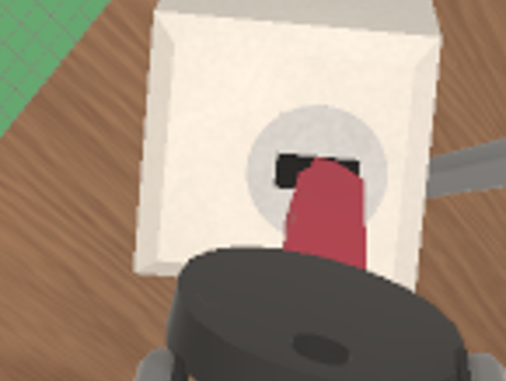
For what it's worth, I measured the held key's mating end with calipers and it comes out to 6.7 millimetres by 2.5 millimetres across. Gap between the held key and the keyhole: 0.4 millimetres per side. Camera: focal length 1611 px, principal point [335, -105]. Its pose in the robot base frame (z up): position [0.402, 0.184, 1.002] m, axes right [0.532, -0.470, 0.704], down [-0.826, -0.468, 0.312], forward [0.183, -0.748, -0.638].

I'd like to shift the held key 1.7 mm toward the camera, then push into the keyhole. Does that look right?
No. That move goes the wrong way. Turn the held key 9° counterclockwise, as seen from its tail end. Move the held key 1.7 mm away from the camera. Then slide it straight in.
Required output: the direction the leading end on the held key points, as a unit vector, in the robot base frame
[0.30, -0.68, -0.67]
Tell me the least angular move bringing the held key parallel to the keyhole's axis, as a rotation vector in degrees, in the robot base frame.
[0, 0, 0]
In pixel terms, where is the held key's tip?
[322, 172]
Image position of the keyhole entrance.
[317, 173]
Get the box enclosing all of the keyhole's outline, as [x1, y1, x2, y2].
[273, 152, 360, 194]
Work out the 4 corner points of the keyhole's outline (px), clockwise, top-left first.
[277, 152], [360, 160], [357, 194], [273, 187]
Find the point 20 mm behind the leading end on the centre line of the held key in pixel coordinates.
[318, 257]
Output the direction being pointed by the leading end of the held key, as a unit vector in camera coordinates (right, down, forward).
[0.01, -0.14, 0.99]
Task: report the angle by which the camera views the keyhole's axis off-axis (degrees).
18
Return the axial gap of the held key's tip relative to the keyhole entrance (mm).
5.0
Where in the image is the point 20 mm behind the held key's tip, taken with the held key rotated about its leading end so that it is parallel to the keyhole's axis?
[318, 257]
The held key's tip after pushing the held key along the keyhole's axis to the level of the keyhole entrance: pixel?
[322, 155]
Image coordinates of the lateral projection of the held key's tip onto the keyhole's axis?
[316, 192]
